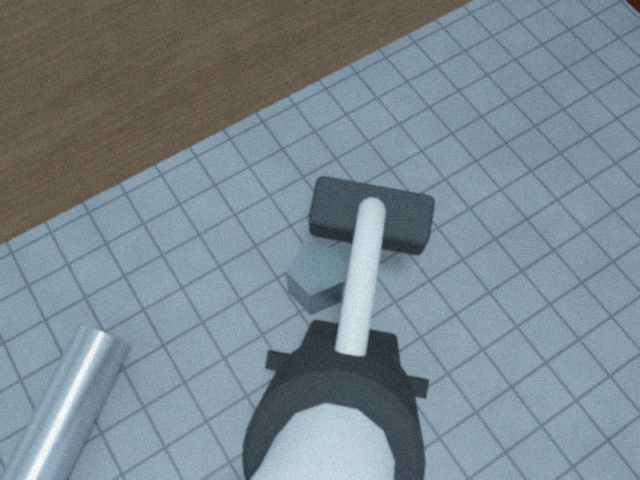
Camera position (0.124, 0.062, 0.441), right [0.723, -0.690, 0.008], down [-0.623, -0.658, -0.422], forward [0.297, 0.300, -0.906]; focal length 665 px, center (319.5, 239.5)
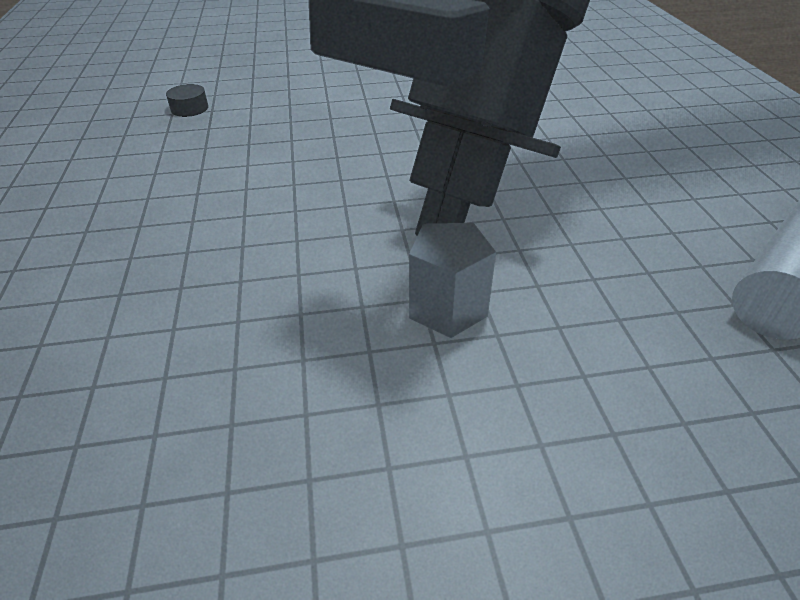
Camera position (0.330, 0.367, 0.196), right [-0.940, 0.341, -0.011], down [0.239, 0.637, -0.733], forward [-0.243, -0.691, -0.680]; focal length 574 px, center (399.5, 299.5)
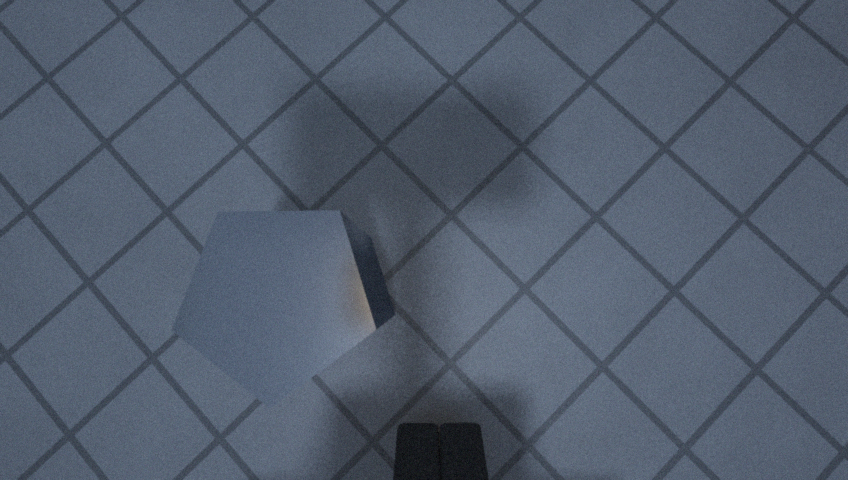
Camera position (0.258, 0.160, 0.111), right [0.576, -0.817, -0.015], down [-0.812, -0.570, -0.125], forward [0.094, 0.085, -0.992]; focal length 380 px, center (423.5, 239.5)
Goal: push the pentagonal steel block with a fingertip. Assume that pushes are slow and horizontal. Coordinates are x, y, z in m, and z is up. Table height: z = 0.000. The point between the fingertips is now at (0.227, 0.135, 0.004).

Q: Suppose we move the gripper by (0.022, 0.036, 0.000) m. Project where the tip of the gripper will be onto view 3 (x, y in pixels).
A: (379, 292)

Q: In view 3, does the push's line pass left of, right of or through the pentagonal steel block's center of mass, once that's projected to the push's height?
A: Right of it

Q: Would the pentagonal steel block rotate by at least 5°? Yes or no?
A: Yes
